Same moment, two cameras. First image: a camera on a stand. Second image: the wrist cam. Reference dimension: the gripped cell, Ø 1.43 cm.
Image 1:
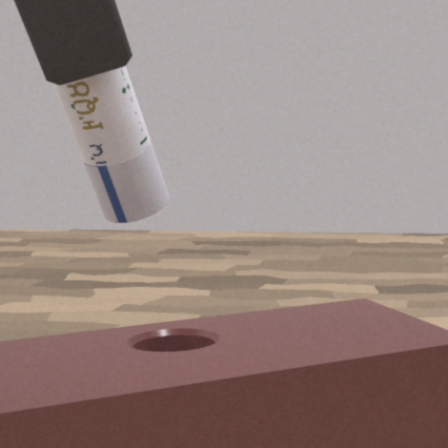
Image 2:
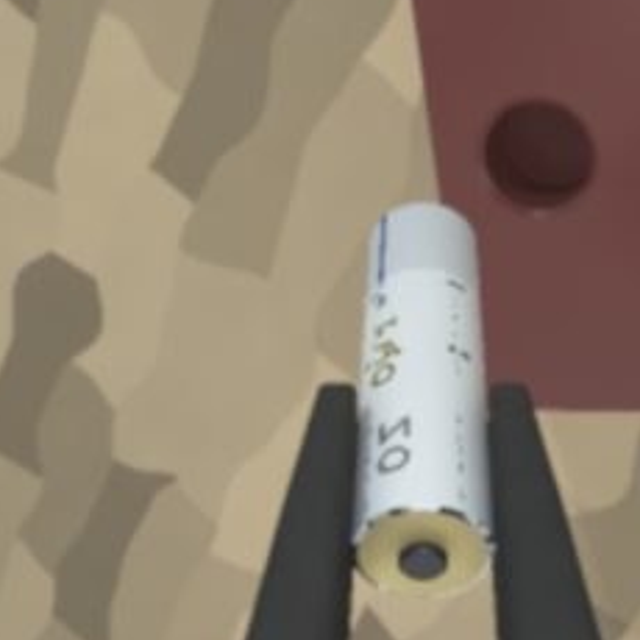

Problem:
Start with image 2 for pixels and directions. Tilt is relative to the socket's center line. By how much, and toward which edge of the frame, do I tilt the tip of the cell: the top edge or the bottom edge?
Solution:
18.3° toward the bottom edge
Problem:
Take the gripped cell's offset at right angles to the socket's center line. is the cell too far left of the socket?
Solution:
yes
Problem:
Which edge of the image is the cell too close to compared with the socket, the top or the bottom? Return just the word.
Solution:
bottom
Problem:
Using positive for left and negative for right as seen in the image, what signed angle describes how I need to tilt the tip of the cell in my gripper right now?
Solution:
-17.2°
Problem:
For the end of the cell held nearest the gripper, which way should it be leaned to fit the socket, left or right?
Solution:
left
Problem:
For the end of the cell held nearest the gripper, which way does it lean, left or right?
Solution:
right
